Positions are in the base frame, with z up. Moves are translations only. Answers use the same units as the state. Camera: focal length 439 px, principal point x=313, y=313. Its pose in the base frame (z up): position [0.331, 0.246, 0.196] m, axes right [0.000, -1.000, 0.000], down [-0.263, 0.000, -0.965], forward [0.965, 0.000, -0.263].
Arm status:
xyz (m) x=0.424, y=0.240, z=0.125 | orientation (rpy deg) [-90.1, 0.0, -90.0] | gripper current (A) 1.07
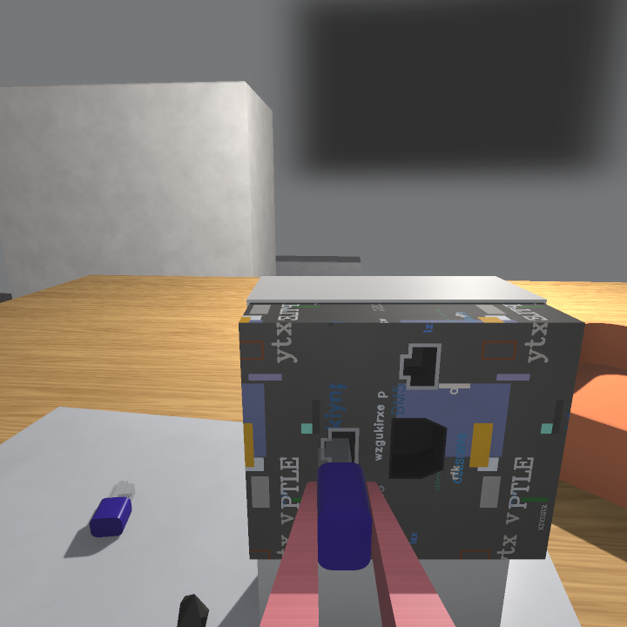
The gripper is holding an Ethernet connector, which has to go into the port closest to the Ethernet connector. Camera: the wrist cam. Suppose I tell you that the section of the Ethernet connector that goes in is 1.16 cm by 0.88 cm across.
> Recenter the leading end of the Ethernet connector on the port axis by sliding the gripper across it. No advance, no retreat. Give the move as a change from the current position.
x=0.000, y=-0.002, z=-0.001
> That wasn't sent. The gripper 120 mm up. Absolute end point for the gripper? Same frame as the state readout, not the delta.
x=0.424, y=0.240, z=0.245
